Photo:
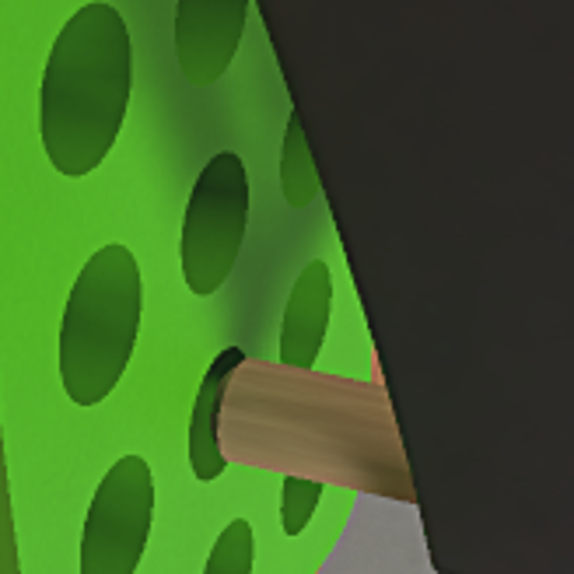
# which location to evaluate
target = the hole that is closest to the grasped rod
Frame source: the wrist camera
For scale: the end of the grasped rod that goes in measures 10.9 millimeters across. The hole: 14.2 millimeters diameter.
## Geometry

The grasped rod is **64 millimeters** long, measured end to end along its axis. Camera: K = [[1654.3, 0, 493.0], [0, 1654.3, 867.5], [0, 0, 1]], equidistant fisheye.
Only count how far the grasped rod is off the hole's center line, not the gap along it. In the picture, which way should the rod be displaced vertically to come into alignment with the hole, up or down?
Down
